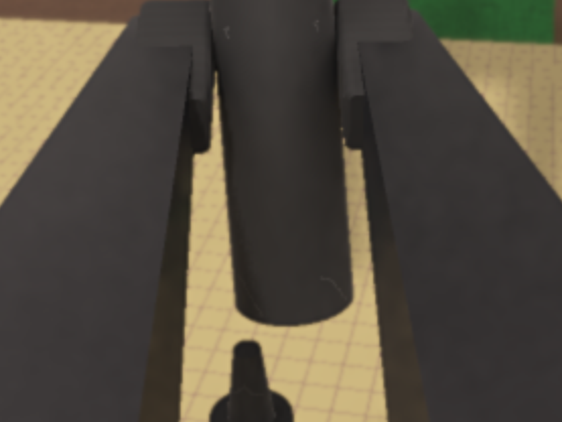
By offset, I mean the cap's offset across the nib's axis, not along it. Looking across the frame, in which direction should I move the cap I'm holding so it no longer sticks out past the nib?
To the left.

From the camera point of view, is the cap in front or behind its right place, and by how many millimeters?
Behind, 2.6 mm

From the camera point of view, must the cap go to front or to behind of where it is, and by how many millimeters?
To front, 2.6 mm

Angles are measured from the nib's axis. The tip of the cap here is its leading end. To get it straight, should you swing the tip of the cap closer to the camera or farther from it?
farther

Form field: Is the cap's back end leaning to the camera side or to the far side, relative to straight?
The back end leans 12° to the far side.

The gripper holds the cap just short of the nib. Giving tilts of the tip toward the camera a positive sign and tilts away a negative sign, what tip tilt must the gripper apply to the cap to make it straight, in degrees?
-12°
